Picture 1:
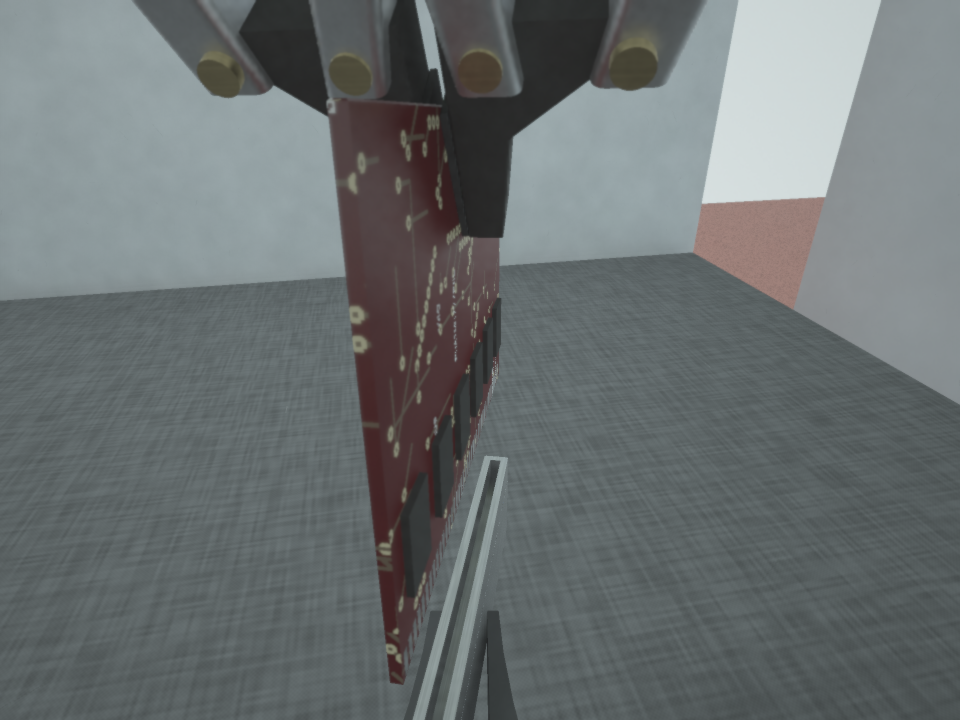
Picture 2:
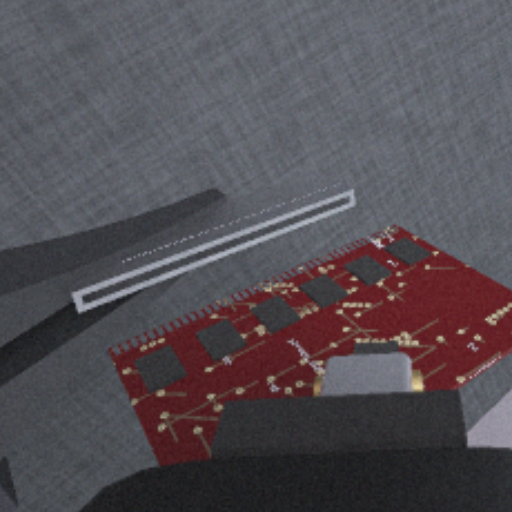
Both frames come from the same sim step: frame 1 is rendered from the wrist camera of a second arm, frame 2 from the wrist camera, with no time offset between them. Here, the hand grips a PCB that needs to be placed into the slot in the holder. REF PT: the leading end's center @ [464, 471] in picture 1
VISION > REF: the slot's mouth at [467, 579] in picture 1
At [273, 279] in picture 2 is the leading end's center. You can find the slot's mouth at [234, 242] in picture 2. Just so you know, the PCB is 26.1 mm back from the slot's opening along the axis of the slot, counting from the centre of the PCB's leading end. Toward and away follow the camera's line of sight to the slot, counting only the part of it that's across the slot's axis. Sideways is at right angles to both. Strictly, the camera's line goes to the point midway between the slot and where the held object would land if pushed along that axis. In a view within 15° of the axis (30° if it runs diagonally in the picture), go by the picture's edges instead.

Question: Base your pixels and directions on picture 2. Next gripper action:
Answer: It's lined up and straight, so guide it straight in.
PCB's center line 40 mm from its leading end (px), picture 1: [459, 255]
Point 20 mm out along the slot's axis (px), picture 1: [465, 499]
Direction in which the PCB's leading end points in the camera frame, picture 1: [0.01, 0.91, 0.41]
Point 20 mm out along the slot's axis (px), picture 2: [262, 270]
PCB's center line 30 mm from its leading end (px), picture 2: [331, 334]
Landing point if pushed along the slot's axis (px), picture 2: [234, 242]
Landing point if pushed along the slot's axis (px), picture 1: [467, 579]
